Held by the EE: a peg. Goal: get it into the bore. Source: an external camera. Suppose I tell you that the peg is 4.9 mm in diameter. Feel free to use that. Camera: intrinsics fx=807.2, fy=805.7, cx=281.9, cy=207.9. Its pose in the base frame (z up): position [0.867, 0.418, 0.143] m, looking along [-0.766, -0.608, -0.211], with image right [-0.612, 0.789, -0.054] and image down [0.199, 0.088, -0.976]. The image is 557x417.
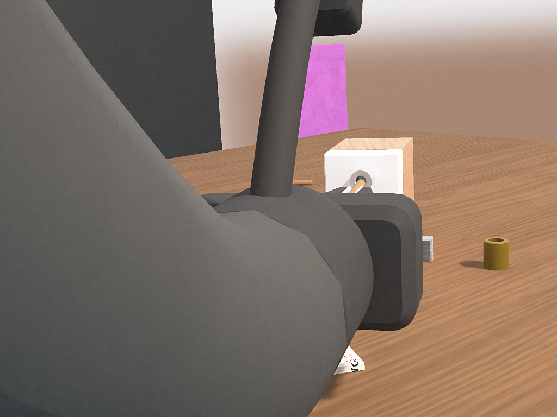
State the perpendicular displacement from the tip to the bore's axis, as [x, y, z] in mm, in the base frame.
[0.5, -1.3, -0.1]
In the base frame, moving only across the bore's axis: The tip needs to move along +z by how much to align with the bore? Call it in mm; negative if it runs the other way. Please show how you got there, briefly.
Move right ≈ -1.4 mm, along [-0.37, 0.93, -0.06]
Move down in the image ≈ 0.1 mm, along [0.02, -0.05, -1.00]
z: -1.4 × -0.06 + 0.1 × -1.0 = 0.0 mm
=> 0.0
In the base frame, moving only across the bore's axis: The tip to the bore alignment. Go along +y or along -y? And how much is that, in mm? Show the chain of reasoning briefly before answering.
Move right ≈ -1.4 mm, along [-0.37, 0.93, -0.06]
Move down in the image ≈ 0.1 mm, along [0.02, -0.05, -1.00]
y: -1.4 × 0.93 + 0.1 × -0.05 = -1.3 mm
=> -y, 1.3 mm
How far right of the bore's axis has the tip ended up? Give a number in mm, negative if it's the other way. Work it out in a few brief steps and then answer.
Tip at [361, 183], bore at [360, 181]
Gap along the axis ≈ 6.8 mm
Pushed straight in, it lands at [363, 181]
Its miss has a component of 2.5 px right
Scale that way ≈ 1.75 px/mm
Offset = 2.5 / 1.75 = 1.4 mm
=> 1.4
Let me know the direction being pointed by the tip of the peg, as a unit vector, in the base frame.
[-0.91, -0.40, 0.02]
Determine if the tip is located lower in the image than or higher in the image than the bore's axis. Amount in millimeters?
Higher, 0.1 mm
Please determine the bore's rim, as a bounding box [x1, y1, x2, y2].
[355, 176, 366, 186]
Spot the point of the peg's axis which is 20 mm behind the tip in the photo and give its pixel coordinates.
[355, 191]
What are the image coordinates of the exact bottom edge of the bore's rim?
[360, 186]
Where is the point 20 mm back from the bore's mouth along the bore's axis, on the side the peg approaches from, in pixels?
[354, 188]
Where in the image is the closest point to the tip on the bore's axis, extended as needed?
[358, 183]
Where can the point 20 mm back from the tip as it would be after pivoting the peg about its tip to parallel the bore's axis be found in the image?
[354, 190]
